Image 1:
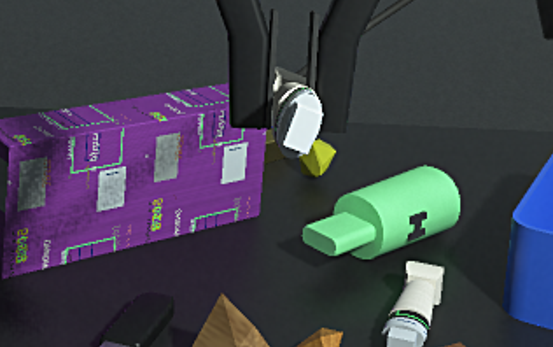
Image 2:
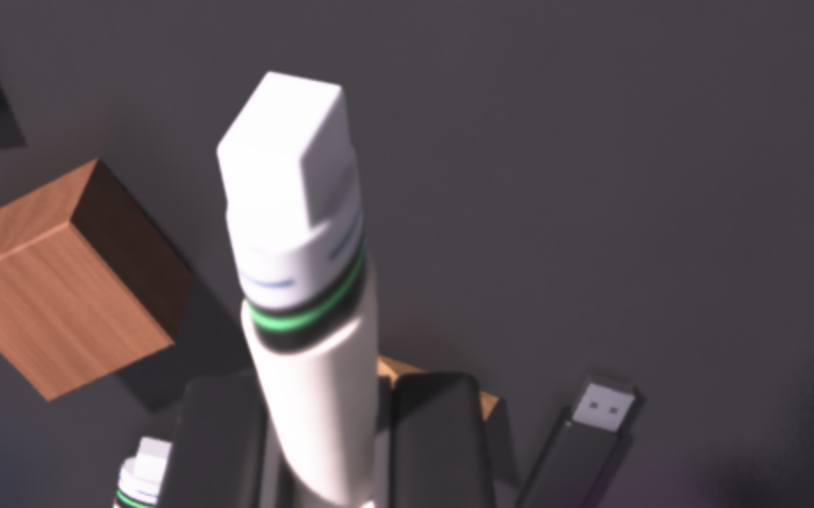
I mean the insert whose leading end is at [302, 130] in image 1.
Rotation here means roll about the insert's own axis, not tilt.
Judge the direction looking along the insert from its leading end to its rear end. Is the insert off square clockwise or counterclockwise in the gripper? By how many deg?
18 deg clockwise
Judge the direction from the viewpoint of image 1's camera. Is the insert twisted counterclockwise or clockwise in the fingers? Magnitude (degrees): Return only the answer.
18 deg clockwise
